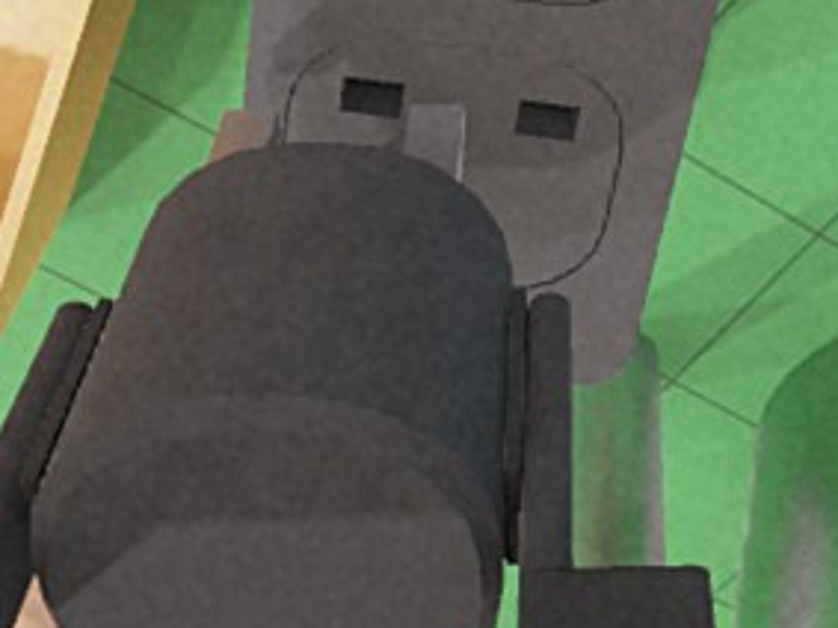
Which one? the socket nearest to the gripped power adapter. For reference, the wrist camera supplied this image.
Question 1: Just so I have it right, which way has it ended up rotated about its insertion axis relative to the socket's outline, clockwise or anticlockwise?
Anticlockwise
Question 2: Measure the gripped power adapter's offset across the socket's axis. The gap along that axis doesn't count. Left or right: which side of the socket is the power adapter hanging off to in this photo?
left
